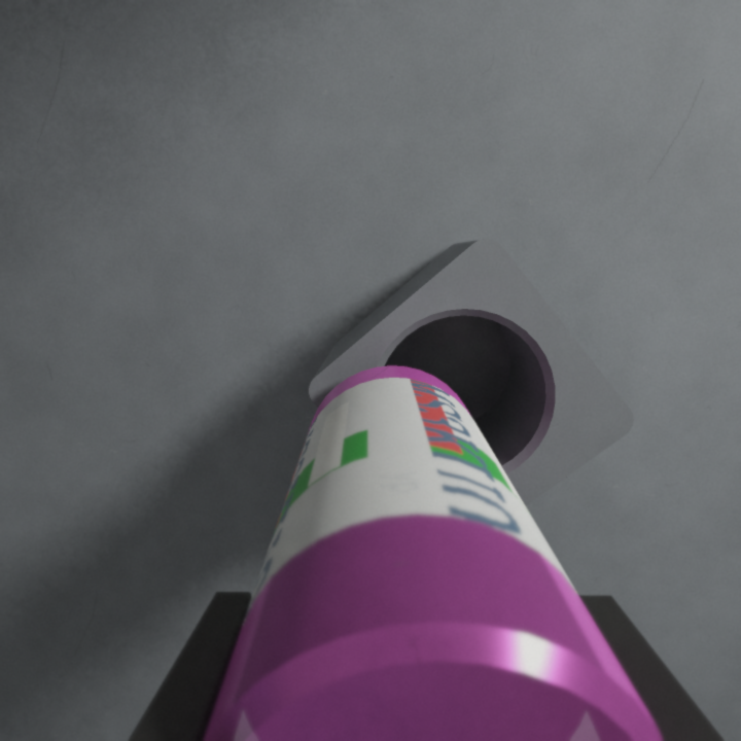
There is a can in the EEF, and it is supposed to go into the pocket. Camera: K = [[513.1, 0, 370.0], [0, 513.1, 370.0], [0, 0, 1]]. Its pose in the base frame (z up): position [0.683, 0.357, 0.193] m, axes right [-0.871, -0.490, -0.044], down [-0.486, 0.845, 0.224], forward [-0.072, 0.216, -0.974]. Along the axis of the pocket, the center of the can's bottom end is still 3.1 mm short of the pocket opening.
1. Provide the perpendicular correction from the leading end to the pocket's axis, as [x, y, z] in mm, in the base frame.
[-11.1, -19.8, 0.0]
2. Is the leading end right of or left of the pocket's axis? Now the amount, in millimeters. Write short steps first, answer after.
Leading end at [391, 444], pocket at [461, 401]
Gap along the axis ≈ 3.1 mm
Pushed straight in, it lands at [391, 440]
Its miss has a component of 76.6 px left
Scale that way ≈ 3.59 px/mm
Offset = 76.6 / 3.59 = 21.3 mm
Final answer: Left, 21.3 mm
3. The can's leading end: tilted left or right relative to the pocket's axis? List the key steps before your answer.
Leading end at [391, 444]
50 mm back along its center line: [402, 546]
If it were straight, that would be at [390, 544]
The difference has a component of 11.2 px right
At about 5.46 px/mm, that's 11.2 / 5.46 = 2.1 mm
Its rear end leans asin(2.1 / 50) = 2° that way, so its leading end points left
Final answer: Left
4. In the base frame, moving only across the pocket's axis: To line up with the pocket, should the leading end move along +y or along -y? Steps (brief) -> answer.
Move right ≈ 21.3 mm, along [-0.75, -0.66, 0.00]
Move farther from the camera ≈ -7.6 mm, along [-0.66, 0.75, 0.00]
y: 21.3 × -0.66 + -7.6 × 0.75 = -19.8 mm
Final answer: -y
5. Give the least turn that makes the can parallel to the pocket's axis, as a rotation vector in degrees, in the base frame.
[-1, 2, 0]
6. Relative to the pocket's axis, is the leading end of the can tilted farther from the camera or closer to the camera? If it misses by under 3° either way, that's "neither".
neither
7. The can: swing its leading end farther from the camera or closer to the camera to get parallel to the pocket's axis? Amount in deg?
Farther, 1°
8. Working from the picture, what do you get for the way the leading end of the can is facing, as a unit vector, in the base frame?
[0.04, 0.01, -1.00]
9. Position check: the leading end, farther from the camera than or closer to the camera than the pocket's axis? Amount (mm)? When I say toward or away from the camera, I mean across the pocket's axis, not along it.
Farther, 7.6 mm
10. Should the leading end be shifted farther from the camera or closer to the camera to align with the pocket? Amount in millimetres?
Closer, 7.6 mm
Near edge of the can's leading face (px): [376, 373]
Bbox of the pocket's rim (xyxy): [377, 316, 547, 479]
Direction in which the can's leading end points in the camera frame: [0.00, -0.23, 0.97]
